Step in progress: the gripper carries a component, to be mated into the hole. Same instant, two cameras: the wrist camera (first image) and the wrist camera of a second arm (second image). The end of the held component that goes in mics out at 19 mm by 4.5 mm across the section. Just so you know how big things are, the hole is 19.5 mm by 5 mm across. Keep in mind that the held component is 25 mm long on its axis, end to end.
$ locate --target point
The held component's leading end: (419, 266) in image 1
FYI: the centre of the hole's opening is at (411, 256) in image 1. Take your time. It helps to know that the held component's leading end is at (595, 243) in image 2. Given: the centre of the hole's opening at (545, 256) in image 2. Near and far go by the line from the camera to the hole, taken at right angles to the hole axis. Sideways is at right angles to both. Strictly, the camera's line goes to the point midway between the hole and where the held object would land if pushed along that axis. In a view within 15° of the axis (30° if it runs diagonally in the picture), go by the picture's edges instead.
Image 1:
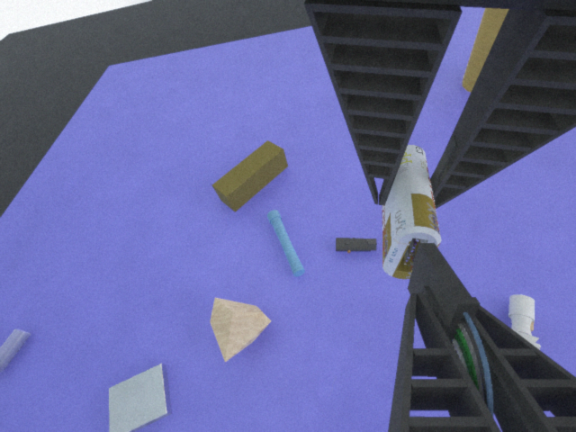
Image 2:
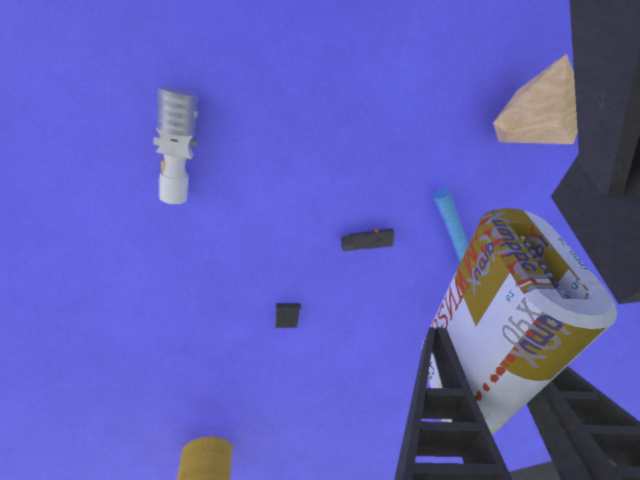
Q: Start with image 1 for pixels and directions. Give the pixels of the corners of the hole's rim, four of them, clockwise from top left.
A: (412, 237), (428, 240), (410, 272), (396, 270)
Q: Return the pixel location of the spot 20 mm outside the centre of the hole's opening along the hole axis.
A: (416, 308)
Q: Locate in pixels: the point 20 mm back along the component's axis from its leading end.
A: (448, 317)
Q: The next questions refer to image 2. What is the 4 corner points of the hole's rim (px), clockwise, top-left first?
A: (507, 222), (532, 223), (593, 299), (562, 298)
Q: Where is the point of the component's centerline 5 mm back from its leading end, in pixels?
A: (616, 223)
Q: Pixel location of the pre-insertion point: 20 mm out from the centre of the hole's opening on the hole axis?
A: (618, 151)
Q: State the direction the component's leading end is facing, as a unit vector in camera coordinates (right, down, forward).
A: [0.14, 0.55, 0.82]
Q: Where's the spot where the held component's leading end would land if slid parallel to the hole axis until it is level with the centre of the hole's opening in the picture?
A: (564, 282)
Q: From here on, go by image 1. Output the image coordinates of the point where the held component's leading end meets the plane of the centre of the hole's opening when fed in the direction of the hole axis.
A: (417, 245)
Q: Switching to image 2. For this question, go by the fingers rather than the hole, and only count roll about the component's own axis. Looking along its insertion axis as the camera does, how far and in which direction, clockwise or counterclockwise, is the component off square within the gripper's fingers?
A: It's 3° counterclockwise off square in the fingers.
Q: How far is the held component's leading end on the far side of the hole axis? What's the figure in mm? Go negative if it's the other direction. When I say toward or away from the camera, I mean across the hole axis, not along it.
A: -4
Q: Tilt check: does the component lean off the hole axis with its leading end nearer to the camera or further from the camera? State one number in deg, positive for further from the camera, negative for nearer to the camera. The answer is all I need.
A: 19
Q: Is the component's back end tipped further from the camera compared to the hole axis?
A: no
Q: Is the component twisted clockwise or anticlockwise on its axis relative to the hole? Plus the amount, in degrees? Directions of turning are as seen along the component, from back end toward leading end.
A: anticlockwise, 3°
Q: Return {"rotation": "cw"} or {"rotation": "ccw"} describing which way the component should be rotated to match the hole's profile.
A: {"rotation": "cw"}
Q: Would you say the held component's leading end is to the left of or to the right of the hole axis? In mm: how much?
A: right, 4 mm
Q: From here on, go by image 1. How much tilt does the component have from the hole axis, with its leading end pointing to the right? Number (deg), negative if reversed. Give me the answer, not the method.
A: -16
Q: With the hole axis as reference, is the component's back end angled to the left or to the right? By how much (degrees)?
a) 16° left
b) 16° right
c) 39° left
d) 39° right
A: b
